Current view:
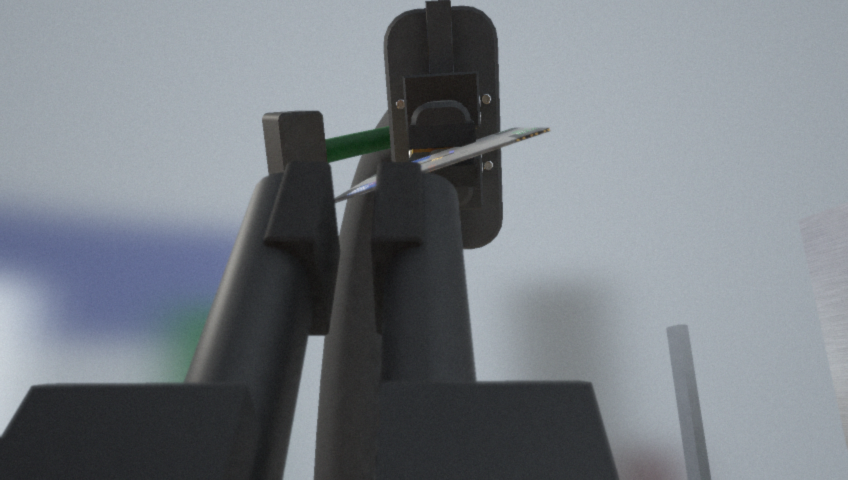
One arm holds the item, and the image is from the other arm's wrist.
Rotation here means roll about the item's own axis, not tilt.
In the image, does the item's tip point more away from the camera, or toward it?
toward
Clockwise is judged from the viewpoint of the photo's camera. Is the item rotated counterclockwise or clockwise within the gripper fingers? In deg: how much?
counterclockwise, 15.3 deg
